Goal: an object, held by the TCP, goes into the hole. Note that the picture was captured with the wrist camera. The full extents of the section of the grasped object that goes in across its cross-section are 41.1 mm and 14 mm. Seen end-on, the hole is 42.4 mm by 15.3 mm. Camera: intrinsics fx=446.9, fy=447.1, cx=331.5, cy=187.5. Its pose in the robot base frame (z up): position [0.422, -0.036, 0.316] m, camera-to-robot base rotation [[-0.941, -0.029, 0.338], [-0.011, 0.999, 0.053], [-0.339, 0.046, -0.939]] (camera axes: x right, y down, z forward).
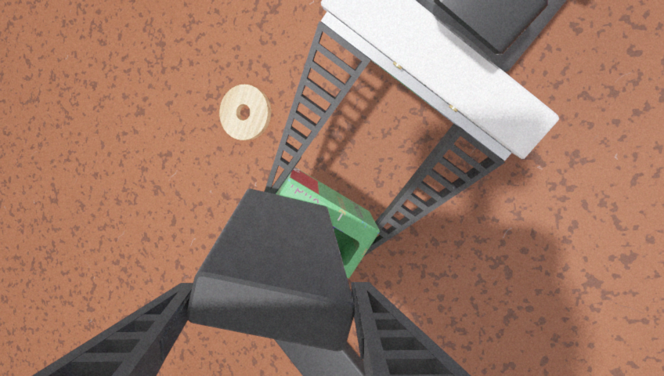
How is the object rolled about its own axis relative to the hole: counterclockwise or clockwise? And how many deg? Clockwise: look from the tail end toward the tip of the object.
17.4 deg counterclockwise
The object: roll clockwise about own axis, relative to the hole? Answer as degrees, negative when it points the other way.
-17.4
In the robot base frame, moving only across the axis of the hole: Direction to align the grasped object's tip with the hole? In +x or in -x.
-x
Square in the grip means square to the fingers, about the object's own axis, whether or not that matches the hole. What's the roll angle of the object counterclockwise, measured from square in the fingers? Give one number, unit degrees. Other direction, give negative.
-13.9
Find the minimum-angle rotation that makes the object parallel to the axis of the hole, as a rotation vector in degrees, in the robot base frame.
[-1, 1, 0]
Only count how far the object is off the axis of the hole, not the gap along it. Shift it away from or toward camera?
Away
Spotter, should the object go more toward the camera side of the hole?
No
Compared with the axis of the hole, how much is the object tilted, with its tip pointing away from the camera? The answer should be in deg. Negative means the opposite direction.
0.7
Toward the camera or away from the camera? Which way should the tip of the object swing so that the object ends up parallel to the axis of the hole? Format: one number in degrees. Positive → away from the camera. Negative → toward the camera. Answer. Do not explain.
-0.7
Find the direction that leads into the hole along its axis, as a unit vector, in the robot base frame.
[0.38, -0.14, -0.91]
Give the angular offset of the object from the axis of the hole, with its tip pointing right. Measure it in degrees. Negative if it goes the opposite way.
-1.3
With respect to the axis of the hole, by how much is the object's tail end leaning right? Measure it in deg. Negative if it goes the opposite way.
1.3
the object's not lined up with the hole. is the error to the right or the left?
to the left
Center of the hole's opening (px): (318, 234)
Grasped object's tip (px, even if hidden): (285, 210)
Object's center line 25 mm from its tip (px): (283, 223)
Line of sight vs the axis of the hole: 17.3 deg
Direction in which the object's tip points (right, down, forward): [-0.07, -0.18, 0.98]
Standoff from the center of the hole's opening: 0.08 cm
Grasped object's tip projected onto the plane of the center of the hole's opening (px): (285, 209)
